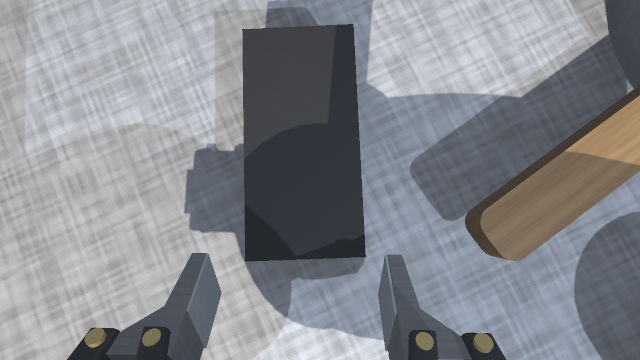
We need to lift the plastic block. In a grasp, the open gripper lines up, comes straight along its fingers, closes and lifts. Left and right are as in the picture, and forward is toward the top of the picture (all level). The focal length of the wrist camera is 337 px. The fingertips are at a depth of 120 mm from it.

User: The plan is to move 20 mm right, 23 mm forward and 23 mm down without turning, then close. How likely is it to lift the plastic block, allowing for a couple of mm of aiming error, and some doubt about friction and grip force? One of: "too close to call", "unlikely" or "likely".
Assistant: unlikely

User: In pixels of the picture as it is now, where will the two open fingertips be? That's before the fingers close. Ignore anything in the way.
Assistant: (281, 210) and (419, 211)

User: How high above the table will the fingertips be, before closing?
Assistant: 16 mm

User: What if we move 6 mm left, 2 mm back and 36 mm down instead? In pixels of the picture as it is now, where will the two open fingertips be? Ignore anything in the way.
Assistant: (228, 265) and (355, 266)
